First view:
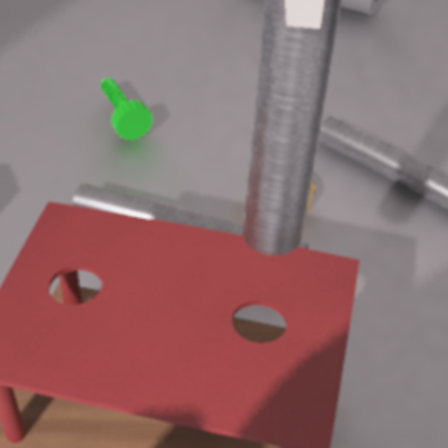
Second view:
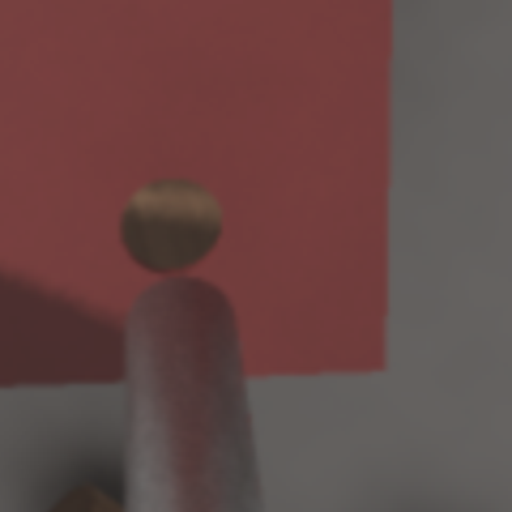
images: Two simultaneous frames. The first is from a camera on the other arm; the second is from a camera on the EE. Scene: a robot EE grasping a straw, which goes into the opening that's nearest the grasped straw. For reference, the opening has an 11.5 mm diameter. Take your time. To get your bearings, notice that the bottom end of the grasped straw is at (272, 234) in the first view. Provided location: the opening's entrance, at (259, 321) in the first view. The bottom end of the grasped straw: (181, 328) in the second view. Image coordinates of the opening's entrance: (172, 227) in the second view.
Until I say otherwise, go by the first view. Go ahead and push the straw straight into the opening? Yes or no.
Yes. It's lined up and straight, so guide it straight in.
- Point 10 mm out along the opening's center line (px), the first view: (264, 288)
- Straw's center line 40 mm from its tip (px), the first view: (297, 41)
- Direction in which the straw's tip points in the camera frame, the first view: [-0.07, 0.57, 0.82]
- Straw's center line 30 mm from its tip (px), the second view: (194, 499)
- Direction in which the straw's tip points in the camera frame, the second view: [-0.08, -0.20, 0.98]
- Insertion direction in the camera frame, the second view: [-0.09, -0.21, 0.97]
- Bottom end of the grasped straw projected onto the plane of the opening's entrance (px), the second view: (173, 227)
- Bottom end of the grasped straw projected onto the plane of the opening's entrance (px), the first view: (259, 320)
